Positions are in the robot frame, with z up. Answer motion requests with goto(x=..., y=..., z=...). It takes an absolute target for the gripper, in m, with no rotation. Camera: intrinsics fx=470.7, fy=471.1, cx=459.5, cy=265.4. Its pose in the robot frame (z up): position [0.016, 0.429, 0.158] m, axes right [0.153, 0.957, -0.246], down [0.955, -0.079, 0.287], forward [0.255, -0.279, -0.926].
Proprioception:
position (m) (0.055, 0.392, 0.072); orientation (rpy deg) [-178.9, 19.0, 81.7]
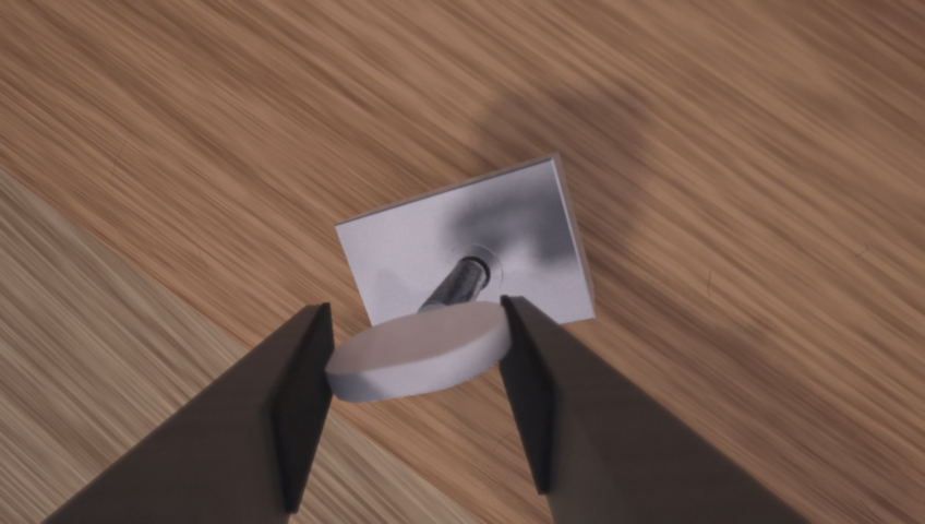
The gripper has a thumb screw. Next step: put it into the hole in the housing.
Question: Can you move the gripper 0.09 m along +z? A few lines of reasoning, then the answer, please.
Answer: Now at (0.055, 0.392, 0.072)
Move by (0.000, 0.000, 0.090)
x: 0.055 + 0.000 = 0.055
y: 0.392 + 0.000 = 0.392
z: 0.072 + 0.090 = 0.162
Final answer: goto(x=0.055, y=0.392, z=0.162)

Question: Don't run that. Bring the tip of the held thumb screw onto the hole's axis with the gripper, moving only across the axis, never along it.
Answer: goto(x=0.055, y=0.392, z=0.072)
